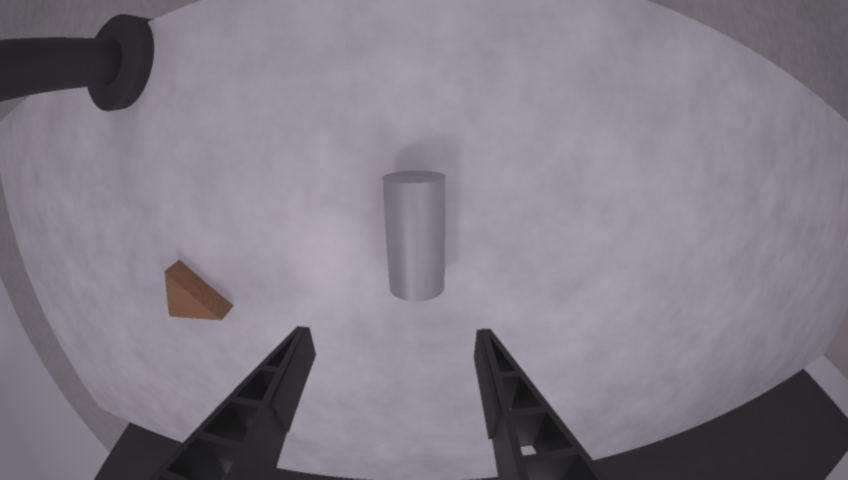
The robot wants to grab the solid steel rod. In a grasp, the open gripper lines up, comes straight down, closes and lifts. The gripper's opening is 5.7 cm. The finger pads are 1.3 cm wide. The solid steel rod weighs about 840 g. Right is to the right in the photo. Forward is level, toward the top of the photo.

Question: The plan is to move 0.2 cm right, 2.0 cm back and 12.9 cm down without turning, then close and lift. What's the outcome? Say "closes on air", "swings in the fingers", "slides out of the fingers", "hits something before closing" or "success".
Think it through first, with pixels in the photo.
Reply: Open fingertips: (370, 246) and (449, 246)
Their height above the table: 1.5 cm
Way in: clear.
The fingers overlap it by 2.6 cm from their tips.
Width at the pads: 4.0 cm
Once gripped, the pads press on it head-on.
Weight: about 840 g
Center of mass: (415, 234), 1.2 cm horizontally from the middle of where it's gripped
The pads can hold that.
Answer: success

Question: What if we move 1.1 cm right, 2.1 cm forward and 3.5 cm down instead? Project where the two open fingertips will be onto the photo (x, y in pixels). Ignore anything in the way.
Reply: (354, 247) and (493, 247)

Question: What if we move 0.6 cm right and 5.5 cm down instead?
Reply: (356, 269) and (471, 269)
